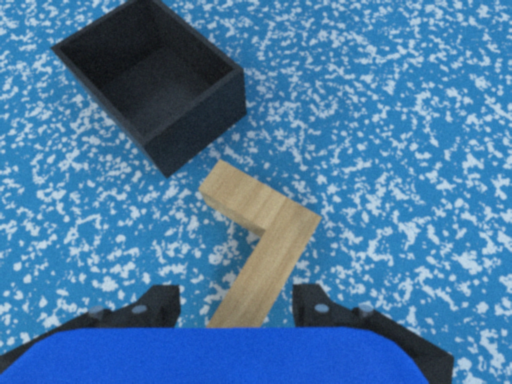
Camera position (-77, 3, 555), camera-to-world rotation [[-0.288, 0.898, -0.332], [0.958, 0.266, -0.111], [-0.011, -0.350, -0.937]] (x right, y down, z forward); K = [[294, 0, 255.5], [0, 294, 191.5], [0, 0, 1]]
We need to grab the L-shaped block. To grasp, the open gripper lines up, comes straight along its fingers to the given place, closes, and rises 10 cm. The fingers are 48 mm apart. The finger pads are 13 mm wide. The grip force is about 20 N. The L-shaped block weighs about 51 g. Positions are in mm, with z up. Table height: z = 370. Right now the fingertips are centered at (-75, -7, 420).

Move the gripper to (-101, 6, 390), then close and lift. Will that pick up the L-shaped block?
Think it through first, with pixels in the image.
Open fingertips: (233, 258) and (320, 257)
Their height above the table: 20 mm
Way in: clear.
The fingers overlap it by 14 mm from their tips.
Width at the pads: 34 mm
Once gripped, the pads press on it head-on.
Weight: about 51 g
Center of mass: (255, 251)
The pads can hold that.
Answer: Yes
